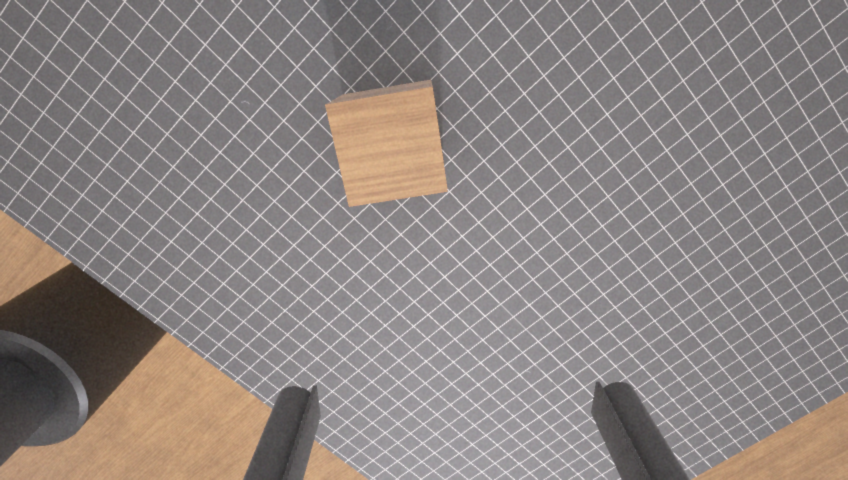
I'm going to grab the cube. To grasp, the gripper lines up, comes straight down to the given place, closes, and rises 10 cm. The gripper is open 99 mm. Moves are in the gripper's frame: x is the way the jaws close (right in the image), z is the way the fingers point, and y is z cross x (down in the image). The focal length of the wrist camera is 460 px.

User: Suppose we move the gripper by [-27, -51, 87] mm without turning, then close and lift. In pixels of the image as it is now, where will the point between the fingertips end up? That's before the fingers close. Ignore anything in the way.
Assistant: [390, 194]

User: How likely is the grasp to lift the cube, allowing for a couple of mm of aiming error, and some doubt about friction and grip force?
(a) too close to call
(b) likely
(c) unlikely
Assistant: a

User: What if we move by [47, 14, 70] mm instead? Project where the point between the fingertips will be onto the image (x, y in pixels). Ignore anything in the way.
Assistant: [538, 323]

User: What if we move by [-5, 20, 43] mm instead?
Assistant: [438, 368]
